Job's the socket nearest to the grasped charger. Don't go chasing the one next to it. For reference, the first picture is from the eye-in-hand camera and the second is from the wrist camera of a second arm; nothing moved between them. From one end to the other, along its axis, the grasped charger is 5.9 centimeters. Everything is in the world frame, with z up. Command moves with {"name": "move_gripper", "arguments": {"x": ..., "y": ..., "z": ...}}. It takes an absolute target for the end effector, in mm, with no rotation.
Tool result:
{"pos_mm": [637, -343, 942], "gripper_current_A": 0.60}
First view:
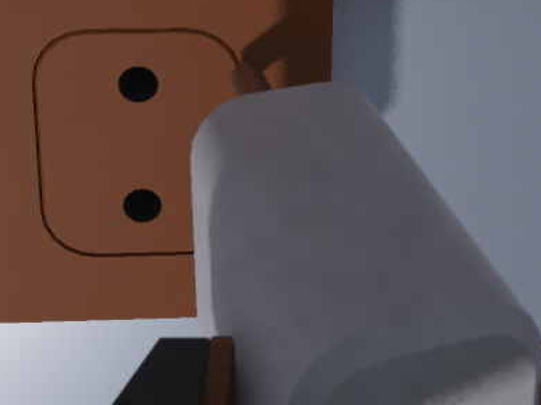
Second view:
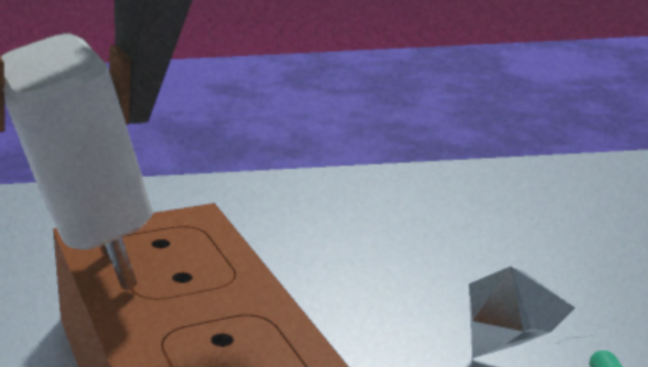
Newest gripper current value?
0.60 A
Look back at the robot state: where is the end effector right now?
[637, -343, 942]
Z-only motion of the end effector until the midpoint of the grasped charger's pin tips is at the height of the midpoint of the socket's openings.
{"name": "move_gripper", "arguments": {"x": 637, "y": -343, "z": 940}}
